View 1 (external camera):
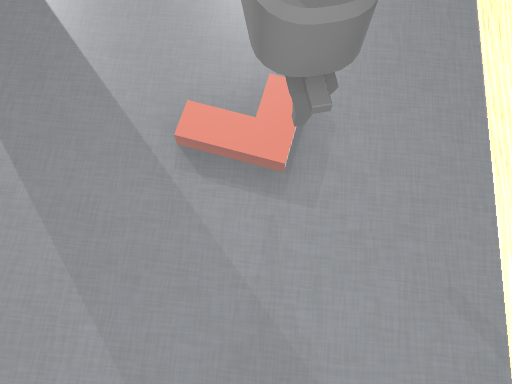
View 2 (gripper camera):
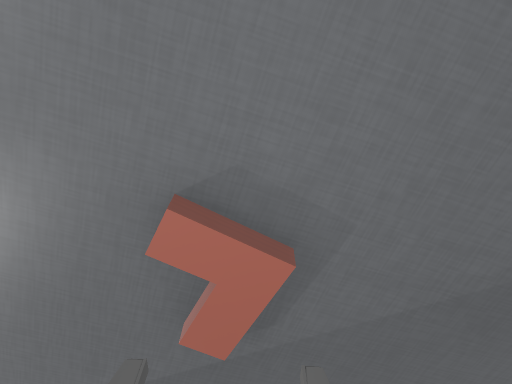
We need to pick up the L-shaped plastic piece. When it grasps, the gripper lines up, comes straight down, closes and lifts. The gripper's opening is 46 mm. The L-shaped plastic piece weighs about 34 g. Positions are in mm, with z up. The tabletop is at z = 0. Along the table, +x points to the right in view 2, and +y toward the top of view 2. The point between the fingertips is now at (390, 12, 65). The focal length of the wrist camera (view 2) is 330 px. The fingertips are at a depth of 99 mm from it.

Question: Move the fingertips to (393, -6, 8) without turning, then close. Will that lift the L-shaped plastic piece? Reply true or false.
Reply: true
